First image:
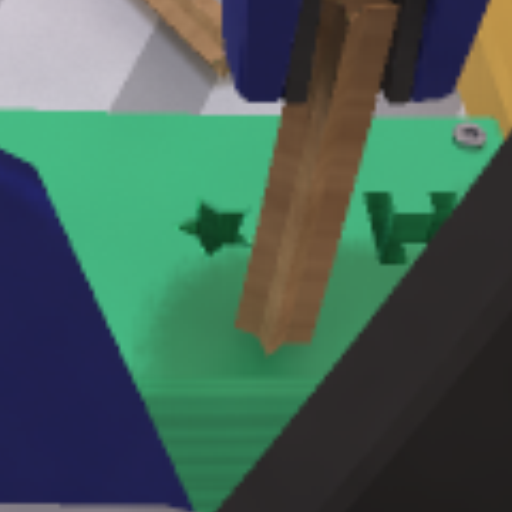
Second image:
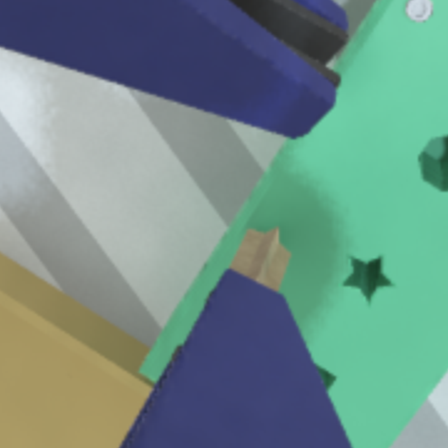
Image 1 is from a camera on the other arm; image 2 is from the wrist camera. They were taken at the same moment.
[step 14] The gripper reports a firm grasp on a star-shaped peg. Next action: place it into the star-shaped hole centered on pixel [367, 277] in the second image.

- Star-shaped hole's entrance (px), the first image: (216, 226)
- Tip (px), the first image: (273, 327)
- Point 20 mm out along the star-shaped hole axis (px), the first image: (241, 93)
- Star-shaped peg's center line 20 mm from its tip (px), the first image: (308, 191)
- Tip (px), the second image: (266, 246)
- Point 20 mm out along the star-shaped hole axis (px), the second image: (359, 329)
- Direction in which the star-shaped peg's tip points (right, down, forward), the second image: [0.16, -0.22, 0.96]
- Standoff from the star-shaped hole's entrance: 2.4 mm
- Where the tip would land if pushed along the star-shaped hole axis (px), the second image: (268, 241)
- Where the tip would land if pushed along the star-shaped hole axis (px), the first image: (270, 342)
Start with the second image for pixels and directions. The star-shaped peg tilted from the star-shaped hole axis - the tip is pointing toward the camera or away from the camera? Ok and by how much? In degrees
0 degrees
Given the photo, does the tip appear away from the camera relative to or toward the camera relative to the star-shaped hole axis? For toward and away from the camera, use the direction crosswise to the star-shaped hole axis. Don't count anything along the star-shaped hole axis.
Toward
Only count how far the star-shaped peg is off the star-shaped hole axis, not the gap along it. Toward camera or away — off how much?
1.1 mm toward the camera.
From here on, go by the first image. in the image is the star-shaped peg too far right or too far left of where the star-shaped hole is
too far right
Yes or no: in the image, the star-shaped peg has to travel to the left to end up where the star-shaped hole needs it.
Yes
